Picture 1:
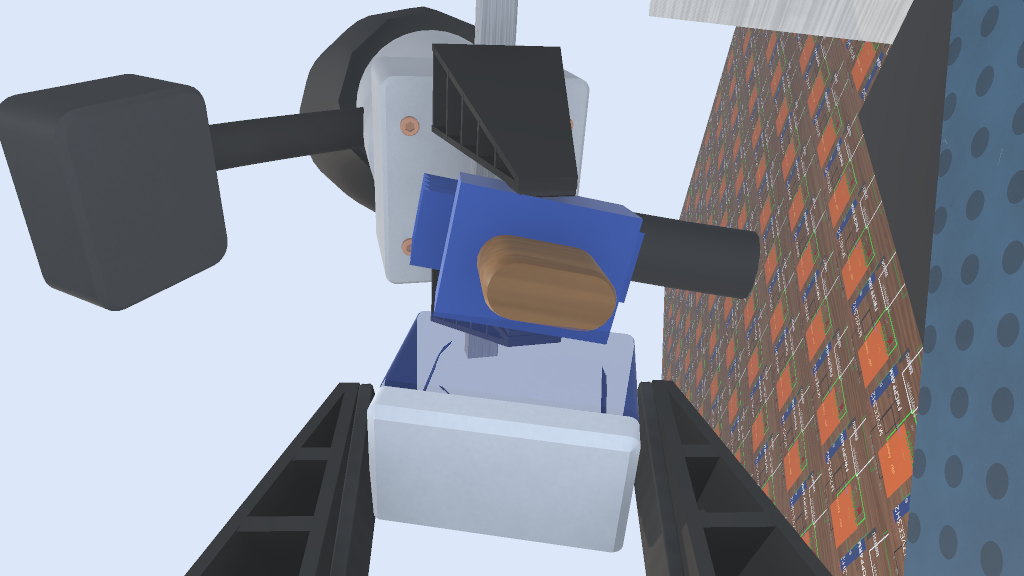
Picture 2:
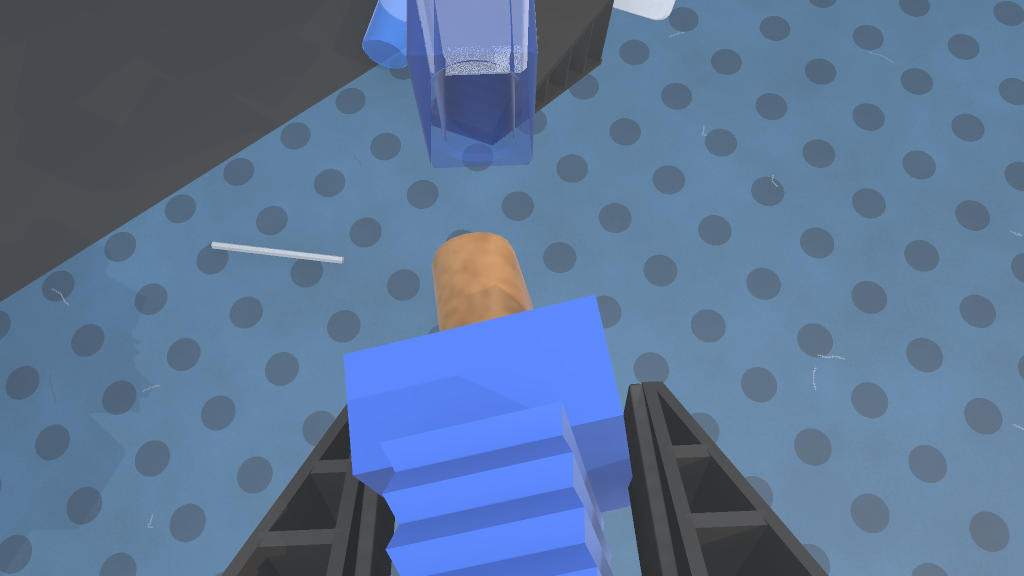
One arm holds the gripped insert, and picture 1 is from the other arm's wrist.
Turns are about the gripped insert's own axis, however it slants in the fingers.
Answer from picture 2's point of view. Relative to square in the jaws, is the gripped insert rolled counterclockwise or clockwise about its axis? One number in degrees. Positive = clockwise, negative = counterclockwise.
-10
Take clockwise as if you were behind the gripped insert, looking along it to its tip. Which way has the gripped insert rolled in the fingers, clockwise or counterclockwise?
counterclockwise
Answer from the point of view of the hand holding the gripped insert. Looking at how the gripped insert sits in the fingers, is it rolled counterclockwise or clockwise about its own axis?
counterclockwise
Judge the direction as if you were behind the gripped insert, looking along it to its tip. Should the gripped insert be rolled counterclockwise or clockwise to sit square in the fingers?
clockwise
